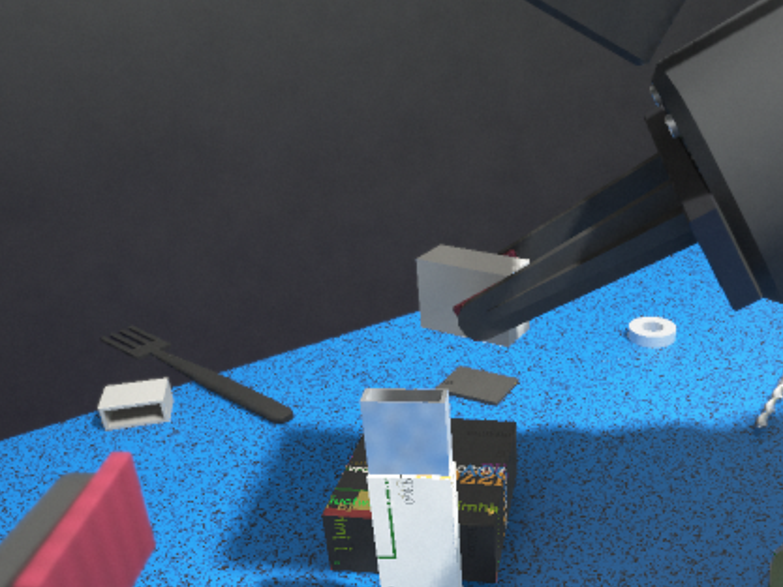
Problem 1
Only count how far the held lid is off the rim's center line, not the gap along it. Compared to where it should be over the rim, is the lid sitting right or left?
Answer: right
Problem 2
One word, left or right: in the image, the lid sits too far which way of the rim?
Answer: right
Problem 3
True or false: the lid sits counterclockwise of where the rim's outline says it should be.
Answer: False.
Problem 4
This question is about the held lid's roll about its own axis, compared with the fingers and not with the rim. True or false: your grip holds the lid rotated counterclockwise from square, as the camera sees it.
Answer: False
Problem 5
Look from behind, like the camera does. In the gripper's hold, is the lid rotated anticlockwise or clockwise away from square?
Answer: It's rotated clockwise by 24 degrees.
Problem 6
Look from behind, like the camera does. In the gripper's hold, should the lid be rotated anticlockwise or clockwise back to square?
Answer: It should be rotated anticlockwise by 24 degrees.
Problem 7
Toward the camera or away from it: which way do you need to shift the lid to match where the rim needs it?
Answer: Toward
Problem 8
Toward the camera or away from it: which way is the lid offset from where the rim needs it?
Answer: Away
